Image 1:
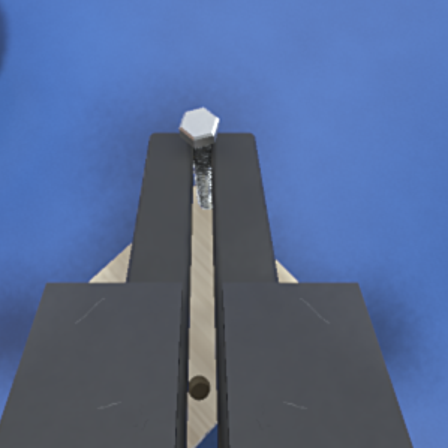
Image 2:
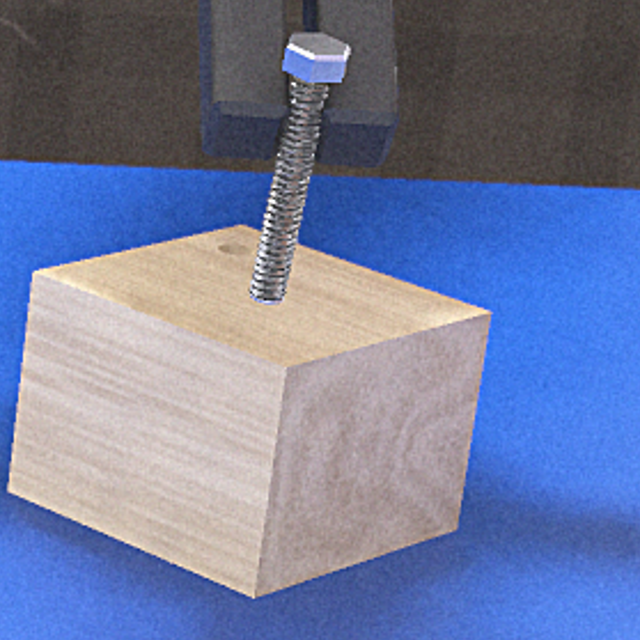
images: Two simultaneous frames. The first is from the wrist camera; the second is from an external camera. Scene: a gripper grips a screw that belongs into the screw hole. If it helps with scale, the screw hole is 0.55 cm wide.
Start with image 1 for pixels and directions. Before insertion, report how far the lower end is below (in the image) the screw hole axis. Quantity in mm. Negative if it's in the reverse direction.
-44
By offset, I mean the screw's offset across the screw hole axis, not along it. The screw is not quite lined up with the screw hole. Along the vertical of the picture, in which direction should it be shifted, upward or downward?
Downward
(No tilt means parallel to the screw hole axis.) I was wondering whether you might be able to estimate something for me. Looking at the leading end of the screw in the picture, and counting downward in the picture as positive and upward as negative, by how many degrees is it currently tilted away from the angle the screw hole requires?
+9°
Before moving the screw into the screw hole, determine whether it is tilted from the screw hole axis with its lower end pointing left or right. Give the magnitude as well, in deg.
Right, 2°
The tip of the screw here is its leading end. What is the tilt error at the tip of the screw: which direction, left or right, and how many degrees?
Right, 2°
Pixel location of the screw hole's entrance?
[199, 387]
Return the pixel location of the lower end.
[207, 202]
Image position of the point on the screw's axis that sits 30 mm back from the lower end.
[200, 139]
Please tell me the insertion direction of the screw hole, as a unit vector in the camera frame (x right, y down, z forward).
[0.02, 0.48, 0.88]
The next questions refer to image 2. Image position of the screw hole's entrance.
[236, 249]
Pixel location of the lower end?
[266, 296]
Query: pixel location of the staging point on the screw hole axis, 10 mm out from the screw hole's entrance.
[245, 183]
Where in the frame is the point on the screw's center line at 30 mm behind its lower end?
[309, 91]
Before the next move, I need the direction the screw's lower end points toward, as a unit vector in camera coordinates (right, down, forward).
[-0.14, 0.87, 0.47]
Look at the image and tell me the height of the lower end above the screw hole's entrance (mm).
7 mm
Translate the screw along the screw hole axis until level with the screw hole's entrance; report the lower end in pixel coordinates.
[259, 346]
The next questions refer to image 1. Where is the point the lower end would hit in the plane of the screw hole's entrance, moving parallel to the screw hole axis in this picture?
[207, 210]
